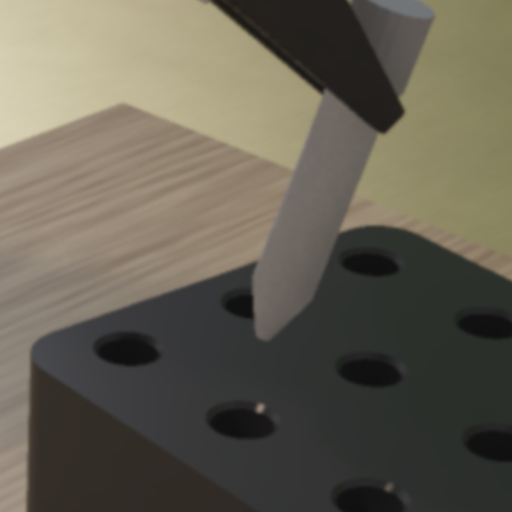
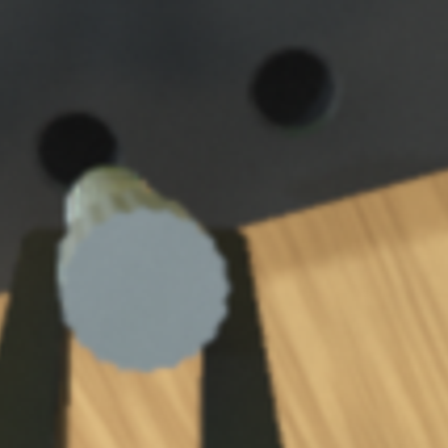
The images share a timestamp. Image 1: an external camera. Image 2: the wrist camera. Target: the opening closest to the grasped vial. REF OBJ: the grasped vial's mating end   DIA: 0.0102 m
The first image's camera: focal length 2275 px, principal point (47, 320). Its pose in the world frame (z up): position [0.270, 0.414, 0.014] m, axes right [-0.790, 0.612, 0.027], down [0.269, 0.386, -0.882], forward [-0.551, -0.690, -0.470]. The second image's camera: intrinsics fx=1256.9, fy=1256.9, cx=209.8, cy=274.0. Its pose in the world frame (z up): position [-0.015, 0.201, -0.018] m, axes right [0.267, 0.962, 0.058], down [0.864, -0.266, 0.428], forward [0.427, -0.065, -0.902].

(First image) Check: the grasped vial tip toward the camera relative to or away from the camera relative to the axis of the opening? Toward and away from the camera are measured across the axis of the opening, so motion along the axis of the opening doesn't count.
toward
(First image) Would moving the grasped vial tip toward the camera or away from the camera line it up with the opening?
away
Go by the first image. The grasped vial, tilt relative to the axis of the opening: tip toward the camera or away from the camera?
toward
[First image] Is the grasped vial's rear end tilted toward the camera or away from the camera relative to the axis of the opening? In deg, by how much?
4 degrees away
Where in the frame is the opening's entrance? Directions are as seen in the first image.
(243, 419)
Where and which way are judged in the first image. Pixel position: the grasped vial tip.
(263, 336)
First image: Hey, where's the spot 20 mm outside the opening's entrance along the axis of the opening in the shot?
(251, 314)
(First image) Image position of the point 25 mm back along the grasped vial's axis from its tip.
(316, 200)
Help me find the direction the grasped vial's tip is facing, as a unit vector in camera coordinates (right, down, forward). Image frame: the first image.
[-0.30, 0.86, 0.42]
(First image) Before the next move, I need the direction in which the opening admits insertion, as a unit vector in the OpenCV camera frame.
[-0.03, 0.88, 0.47]
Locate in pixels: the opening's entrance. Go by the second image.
(78, 153)
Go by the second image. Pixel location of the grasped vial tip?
(107, 202)
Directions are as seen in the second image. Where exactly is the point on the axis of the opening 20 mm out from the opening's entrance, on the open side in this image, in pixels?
(72, 210)
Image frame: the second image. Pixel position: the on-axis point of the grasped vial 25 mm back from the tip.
(119, 230)
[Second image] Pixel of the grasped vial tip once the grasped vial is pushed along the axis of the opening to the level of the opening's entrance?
(110, 152)
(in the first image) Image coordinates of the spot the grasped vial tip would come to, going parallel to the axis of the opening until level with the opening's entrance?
(255, 432)
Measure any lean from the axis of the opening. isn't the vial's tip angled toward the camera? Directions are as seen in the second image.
no
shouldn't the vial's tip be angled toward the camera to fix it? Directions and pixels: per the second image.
yes
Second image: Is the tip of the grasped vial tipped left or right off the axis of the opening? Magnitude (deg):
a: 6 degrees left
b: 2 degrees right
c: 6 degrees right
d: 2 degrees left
d
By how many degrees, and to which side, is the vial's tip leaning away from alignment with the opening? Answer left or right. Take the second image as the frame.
2 degrees, left
